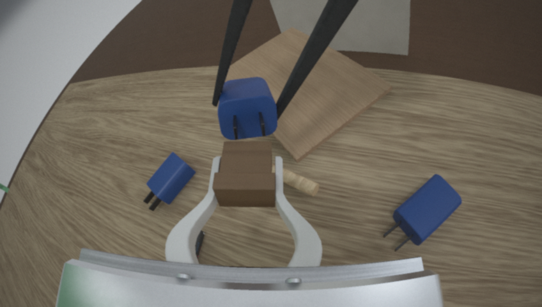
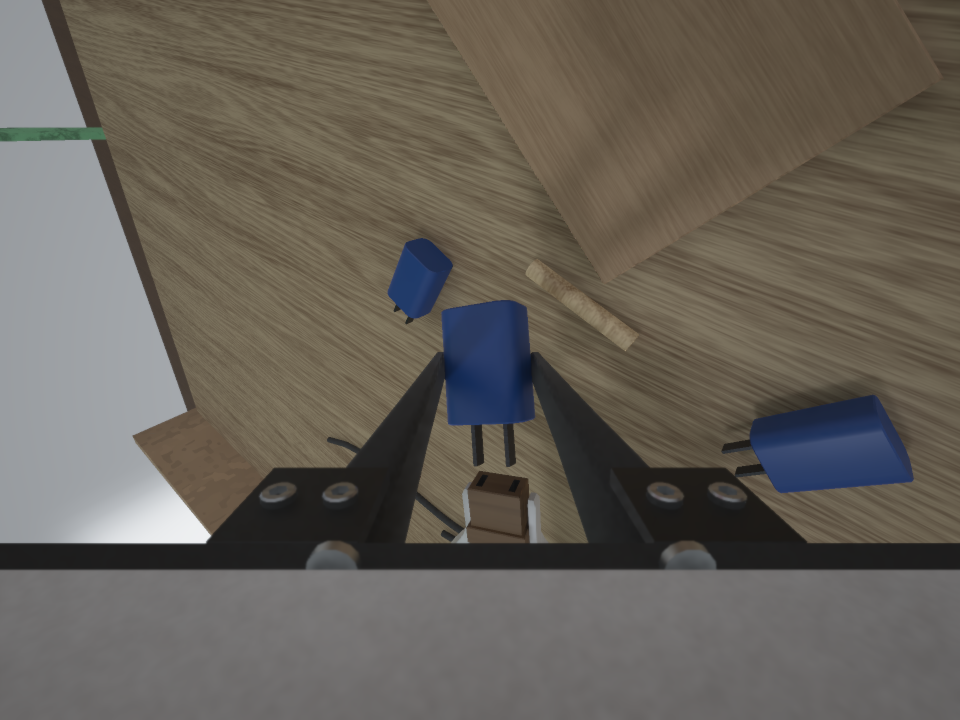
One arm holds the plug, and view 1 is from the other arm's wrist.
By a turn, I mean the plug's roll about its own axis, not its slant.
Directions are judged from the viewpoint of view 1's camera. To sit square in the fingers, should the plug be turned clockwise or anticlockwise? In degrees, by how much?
clockwise, 25°

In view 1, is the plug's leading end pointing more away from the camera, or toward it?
toward

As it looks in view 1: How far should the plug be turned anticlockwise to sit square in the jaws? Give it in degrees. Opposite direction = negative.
-25

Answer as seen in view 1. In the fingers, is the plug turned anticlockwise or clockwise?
anticlockwise
